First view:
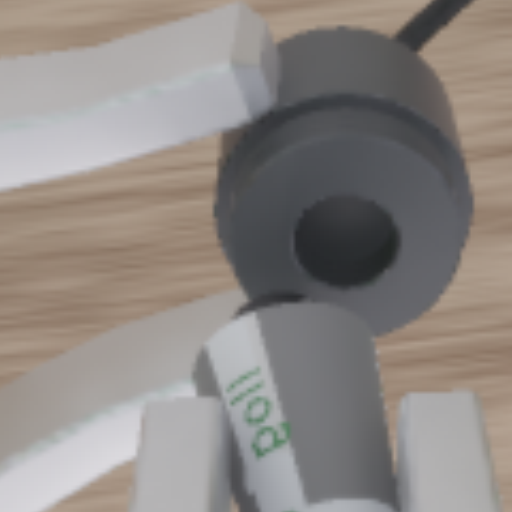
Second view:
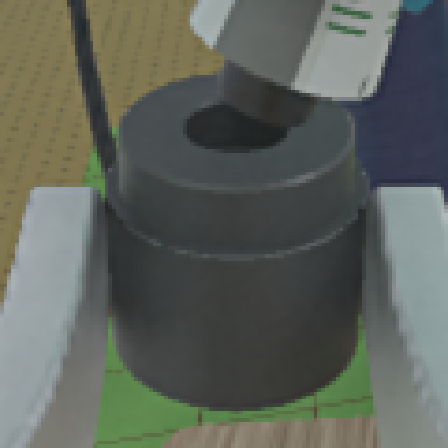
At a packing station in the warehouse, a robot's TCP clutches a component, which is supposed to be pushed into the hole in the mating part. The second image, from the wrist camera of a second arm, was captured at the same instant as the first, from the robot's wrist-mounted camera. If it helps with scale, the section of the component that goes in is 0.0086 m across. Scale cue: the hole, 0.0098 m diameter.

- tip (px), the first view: (274,322)
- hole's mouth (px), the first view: (345,243)
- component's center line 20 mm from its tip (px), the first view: (319,501)
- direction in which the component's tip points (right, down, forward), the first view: [-0.20, -0.74, 0.64]
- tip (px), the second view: (262,102)
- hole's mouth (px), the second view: (236,124)
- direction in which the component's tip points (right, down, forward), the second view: [-0.34, 0.86, 0.37]
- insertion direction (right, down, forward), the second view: [0.00, 0.88, 0.48]
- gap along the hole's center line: 6.6 mm
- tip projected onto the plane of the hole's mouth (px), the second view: (261,168)
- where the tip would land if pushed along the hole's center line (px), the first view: (274,285)
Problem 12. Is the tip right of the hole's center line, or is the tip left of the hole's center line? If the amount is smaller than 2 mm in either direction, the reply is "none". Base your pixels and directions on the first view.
left
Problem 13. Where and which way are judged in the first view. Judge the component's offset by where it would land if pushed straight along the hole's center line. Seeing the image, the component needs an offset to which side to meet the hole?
The right
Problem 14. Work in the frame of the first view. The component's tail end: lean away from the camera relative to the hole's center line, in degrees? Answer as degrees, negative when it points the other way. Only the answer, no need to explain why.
+18
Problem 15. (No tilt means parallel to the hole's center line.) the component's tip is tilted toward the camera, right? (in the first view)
yes
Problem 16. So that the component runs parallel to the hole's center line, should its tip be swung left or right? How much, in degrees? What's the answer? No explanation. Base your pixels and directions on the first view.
right, 11°
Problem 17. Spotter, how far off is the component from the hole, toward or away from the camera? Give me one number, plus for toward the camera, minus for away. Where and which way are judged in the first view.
-4.4 mm
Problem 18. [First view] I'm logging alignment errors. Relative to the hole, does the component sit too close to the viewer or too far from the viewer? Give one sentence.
It sits too far from the viewer.
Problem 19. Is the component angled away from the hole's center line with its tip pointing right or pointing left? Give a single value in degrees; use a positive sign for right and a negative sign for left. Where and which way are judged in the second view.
-20
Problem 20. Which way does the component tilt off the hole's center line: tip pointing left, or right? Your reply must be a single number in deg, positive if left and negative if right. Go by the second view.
+20
